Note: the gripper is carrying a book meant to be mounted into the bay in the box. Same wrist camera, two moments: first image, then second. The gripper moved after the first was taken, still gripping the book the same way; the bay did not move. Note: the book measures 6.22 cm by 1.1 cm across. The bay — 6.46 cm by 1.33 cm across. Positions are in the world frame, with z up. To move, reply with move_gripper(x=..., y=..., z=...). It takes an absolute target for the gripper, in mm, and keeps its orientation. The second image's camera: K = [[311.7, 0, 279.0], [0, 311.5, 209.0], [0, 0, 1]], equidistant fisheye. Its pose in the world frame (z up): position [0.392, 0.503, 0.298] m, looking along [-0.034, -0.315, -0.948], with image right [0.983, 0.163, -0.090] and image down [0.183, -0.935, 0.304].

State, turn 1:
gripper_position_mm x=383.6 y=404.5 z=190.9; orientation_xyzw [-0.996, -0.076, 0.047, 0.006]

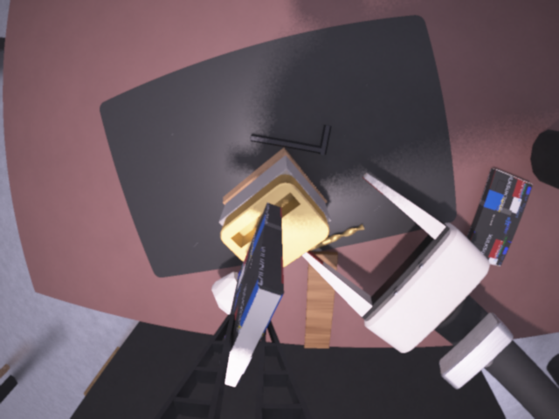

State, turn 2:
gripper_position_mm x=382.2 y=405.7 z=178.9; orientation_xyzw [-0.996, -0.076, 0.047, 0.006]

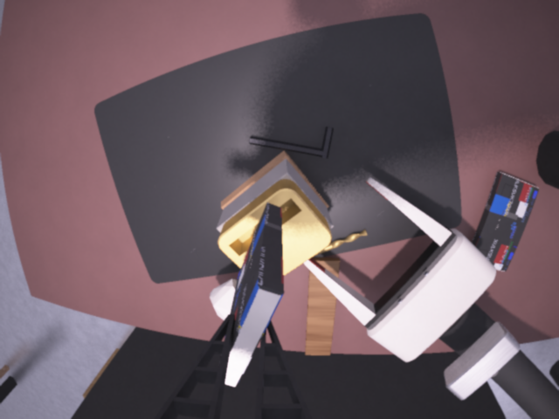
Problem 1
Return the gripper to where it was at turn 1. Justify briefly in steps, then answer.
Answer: Now at x=382.2 y=405.7 z=178.9
Move by x=1.4 y=-1.2 z=12.0
x: 382.2 + 1.4 = 383.6
y: 405.7 - 1.2 = 404.5
z: 178.9 + 12.0 = 190.9
Final answer: move_gripper(x=383.6, y=404.5, z=190.9)

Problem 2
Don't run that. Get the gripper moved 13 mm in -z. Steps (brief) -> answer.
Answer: Now at x=382.2 y=405.7 z=178.9
Move by x=0.0 y=0.0 z=-13.0
x: 382.2 + 0.0 = 382.2
y: 405.7 + 0.0 = 405.7
z: 178.9 - 13.0 = 165.9
Final answer: move_gripper(x=382.2, y=405.7, z=165.9)
